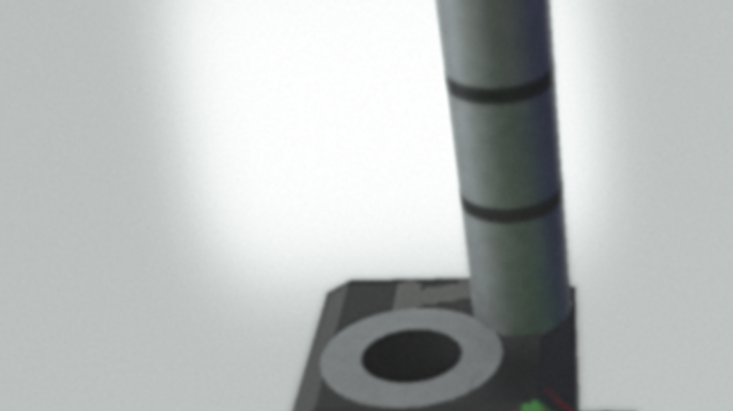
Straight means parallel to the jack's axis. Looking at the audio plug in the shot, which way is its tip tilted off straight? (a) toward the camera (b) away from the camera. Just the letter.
b
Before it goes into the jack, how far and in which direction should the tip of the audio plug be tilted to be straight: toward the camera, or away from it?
4° toward the camera
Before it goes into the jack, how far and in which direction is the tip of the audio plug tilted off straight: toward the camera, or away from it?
4° away from the camera
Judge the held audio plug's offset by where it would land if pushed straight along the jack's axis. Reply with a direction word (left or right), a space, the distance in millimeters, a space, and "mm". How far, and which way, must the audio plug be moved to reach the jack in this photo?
left 7.4 mm
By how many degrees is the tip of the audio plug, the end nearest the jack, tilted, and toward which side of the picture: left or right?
2° to the right
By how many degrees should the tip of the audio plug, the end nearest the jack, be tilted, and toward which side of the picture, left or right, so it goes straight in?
2° to the left
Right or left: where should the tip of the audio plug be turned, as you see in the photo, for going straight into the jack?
left
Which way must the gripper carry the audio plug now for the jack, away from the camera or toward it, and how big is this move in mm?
Toward the camera, 0.8 mm.
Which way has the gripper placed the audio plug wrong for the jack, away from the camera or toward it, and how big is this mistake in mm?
Away from the camera, 0.8 mm.
